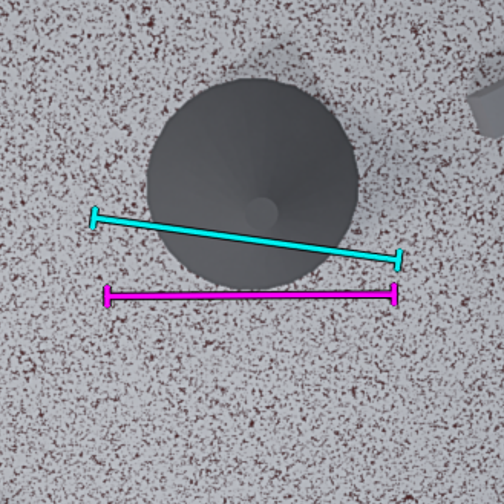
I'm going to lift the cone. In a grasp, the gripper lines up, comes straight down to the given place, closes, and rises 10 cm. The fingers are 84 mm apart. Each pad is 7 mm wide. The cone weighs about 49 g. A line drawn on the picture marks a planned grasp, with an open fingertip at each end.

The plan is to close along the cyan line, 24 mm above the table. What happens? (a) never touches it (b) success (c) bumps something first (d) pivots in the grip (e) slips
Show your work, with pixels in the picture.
Open fingertips: (93, 217) and (398, 260)
Way in: clear.
The fingers overlap it by 15 mm from their tips.
They meet a corner or a slope.
That's too steep for friction to hold.
Answer: e
